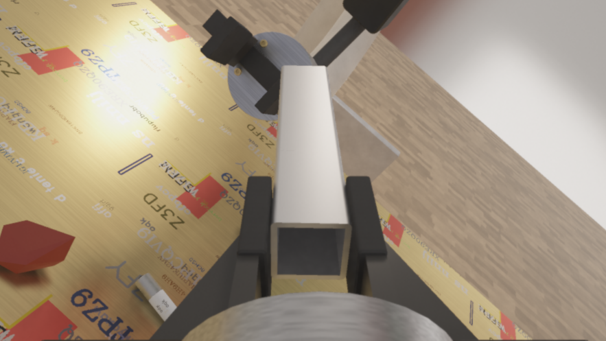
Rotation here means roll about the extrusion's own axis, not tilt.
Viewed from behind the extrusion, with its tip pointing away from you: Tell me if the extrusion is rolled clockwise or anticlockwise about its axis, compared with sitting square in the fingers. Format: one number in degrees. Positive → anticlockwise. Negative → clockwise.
-1.4
